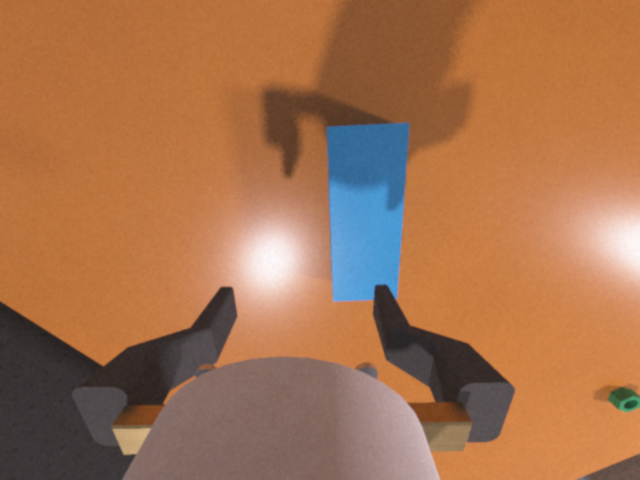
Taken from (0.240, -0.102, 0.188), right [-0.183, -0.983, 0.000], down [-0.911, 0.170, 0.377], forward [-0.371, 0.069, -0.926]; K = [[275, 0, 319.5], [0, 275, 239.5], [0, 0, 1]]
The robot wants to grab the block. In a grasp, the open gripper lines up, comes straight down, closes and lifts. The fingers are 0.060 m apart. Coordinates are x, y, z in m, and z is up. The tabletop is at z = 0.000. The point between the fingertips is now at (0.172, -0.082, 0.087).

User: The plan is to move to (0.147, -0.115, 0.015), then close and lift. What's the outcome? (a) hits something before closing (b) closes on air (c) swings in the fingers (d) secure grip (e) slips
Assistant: d

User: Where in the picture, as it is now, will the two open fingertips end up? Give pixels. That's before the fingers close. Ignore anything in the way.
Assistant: (320, 265) and (406, 264)

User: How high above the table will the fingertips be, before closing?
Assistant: 0.015 m

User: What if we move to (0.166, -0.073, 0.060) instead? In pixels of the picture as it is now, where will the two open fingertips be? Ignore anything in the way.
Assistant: (236, 286) and (348, 284)

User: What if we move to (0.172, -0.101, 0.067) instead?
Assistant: (283, 273) and (403, 271)
